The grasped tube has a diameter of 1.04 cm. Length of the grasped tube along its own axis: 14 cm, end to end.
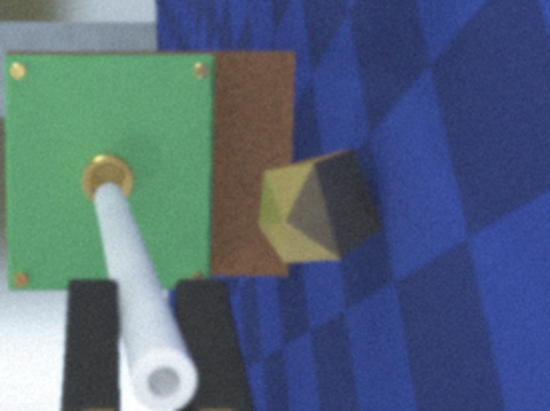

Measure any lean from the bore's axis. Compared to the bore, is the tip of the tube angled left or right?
Left.
